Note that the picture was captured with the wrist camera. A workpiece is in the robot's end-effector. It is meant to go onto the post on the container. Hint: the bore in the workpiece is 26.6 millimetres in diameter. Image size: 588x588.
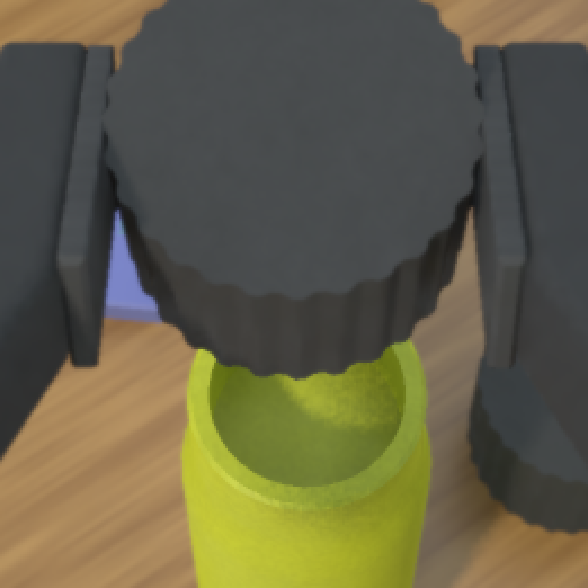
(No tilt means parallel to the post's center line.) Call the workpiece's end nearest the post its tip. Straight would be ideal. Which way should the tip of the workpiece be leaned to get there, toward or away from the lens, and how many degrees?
Toward the lens, 7°

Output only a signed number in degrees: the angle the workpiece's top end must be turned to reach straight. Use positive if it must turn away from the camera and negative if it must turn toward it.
7

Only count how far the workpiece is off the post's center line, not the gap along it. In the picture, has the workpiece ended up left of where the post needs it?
Yes

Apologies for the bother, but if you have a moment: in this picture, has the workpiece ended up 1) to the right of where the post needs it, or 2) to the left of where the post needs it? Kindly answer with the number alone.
2

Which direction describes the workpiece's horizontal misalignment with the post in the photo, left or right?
Left

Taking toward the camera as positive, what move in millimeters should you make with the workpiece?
0.7 mm
